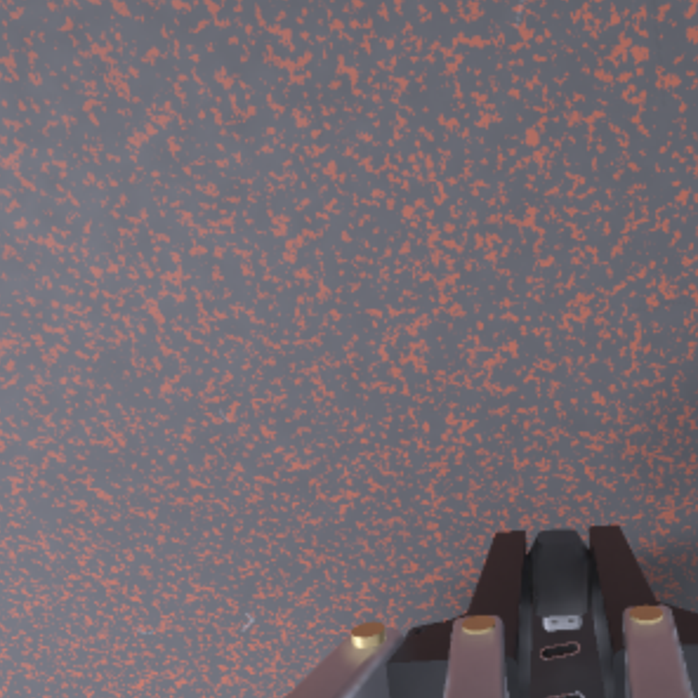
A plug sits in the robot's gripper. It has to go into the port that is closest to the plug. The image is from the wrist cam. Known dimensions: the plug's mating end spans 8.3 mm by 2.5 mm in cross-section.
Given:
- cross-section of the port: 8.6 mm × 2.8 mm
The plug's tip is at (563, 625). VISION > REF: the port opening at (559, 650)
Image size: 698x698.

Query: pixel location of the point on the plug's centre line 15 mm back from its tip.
(560, 582)
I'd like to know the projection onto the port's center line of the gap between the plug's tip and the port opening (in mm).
8.8
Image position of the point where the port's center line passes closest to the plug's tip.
(550, 624)
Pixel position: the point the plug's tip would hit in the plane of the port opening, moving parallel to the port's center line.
(572, 651)
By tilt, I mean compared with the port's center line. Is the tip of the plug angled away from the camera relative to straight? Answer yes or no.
yes
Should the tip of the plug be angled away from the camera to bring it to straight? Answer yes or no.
no
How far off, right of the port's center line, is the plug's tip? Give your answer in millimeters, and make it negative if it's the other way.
2.5
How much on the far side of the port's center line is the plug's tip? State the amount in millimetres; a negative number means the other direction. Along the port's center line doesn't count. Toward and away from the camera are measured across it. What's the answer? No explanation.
-1.5
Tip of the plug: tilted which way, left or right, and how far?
8.7° to the left
